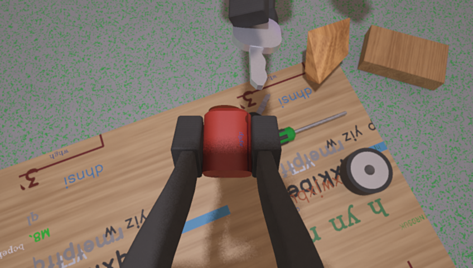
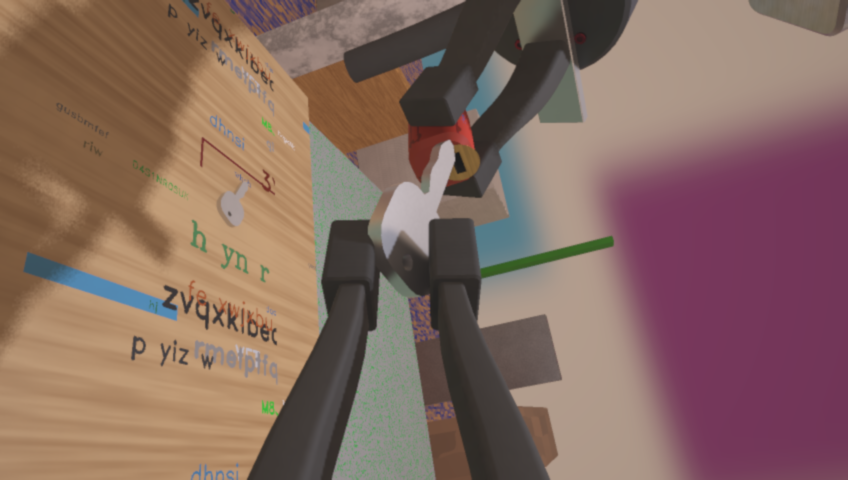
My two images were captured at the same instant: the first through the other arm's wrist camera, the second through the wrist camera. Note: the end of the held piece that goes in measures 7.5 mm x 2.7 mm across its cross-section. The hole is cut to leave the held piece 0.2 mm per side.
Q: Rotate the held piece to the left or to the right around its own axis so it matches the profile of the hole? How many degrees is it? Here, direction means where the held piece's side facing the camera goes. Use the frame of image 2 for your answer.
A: 9° right
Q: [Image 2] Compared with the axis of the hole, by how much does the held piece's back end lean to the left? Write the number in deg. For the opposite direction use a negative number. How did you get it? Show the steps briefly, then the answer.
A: Tip at (447, 143)
30 mm back along its center line: (417, 221)
If it were straight, that would be at (454, 214)
The difference has a component of 38.3 px to the left
At about 4.17 px/mm, that's 38.3 / 4.17 = 9.2 mm
Its back end leans asin(9.2 / 30) = 18° that way, so its tip points to the right
Answer: 18
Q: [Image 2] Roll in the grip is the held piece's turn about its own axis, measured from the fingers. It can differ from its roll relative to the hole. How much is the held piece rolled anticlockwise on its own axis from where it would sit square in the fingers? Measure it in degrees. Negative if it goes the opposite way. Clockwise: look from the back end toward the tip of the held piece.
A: 30
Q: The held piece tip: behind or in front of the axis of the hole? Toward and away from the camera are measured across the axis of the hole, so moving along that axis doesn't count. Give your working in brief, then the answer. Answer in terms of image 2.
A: Image 2: tip at (447, 143), hole at (458, 163)
Image 1: tip at (259, 87), hole at (225, 111)
Let g be the gap along the axis, d the offset away from image 2's camera, and s the offset to the right in image 2
s ≈ -2.5 mm
In image 2 it looks -5.6 mm out along the axis: 0.58 g + 0.81 d + 0.01 s = -5.6
In image 1 it looks 10.1 mm out along the axis: 0.93 g - 0.09 d + 0.35 s = 10.1
Solving: g = 10.4 mm, d = -14.3 mm
Answer: in front
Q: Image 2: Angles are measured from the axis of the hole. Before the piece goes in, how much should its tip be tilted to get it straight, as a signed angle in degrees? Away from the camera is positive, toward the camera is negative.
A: +4°
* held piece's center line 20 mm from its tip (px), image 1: (257, 55)
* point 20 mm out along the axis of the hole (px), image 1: (225, 67)
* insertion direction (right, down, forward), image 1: [0.00, 0.96, -0.28]
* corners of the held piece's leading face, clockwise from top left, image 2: (441, 142), (449, 139), (453, 145), (444, 148)
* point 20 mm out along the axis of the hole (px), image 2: (463, 204)
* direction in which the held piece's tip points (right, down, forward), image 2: [0.27, -0.74, 0.62]
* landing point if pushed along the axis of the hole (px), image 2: (445, 124)
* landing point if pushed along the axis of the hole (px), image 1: (260, 110)
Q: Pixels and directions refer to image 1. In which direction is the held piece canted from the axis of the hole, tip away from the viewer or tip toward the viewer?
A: toward
